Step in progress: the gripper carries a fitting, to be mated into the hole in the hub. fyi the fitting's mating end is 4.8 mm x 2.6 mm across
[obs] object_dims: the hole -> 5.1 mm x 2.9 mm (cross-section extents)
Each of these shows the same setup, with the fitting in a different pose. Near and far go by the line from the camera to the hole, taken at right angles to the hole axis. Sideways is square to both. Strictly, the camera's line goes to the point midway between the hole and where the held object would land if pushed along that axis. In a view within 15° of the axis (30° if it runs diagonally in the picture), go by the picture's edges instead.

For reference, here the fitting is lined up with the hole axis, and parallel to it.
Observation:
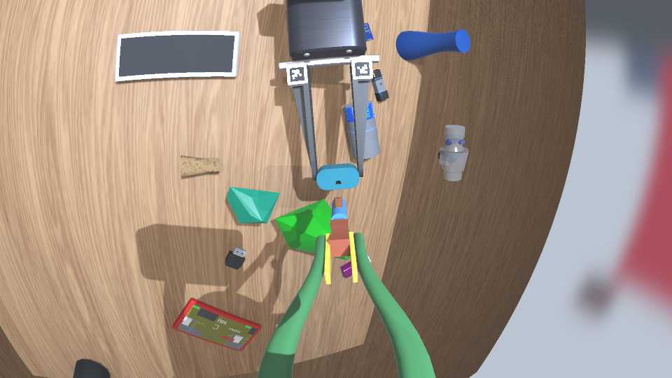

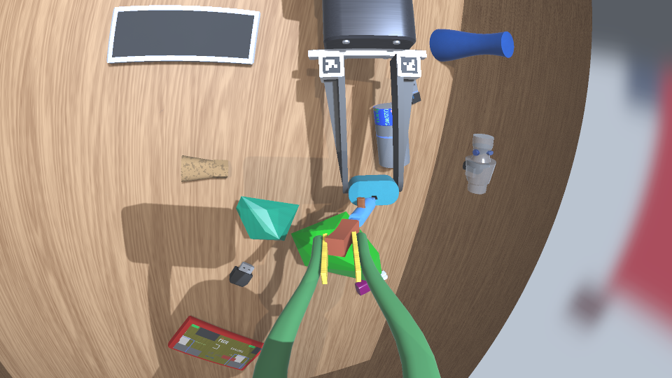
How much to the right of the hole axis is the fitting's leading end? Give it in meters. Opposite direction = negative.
-0.0013
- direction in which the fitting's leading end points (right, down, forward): [0.37, -0.31, 0.87]
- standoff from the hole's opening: 0.0038 m

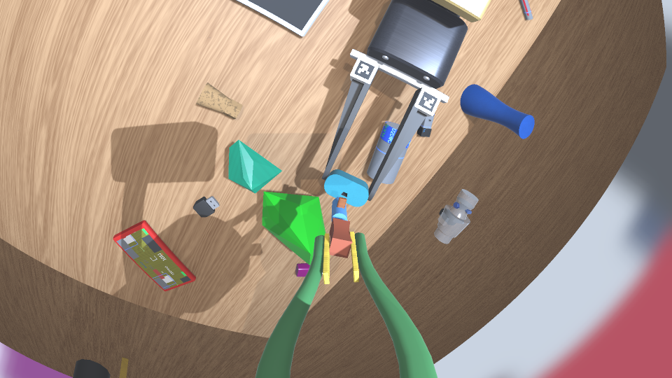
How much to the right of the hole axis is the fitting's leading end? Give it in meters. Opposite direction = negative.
-0.0034
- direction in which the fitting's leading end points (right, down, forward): [0.00, -0.31, 0.95]
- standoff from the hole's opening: 0.0217 m

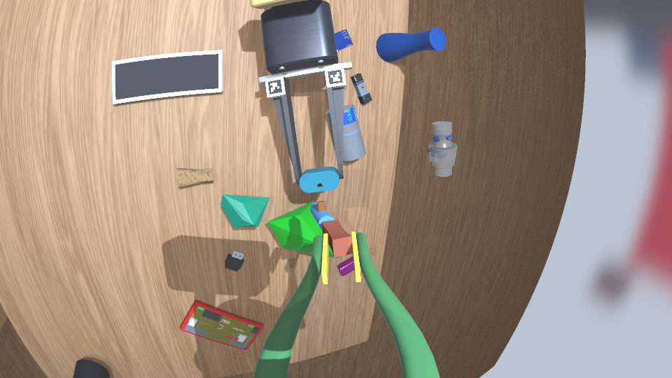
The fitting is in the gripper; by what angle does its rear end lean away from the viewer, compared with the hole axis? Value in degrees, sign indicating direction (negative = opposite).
-8
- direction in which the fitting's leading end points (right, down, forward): [-0.27, -0.24, 0.93]
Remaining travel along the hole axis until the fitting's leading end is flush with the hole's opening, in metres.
Unclear at this size: about 0.0350 to 0.0620 m. A closer look would help.

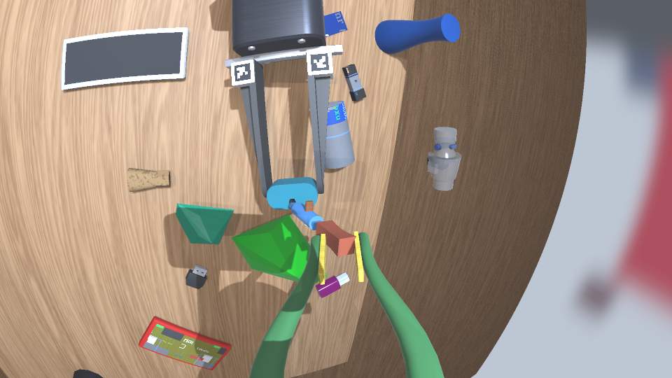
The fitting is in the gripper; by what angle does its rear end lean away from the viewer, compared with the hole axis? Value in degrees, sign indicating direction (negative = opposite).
-14
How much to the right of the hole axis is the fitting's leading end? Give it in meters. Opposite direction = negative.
0.0009
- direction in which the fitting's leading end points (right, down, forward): [-0.51, -0.25, 0.82]
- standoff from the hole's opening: 0.0042 m
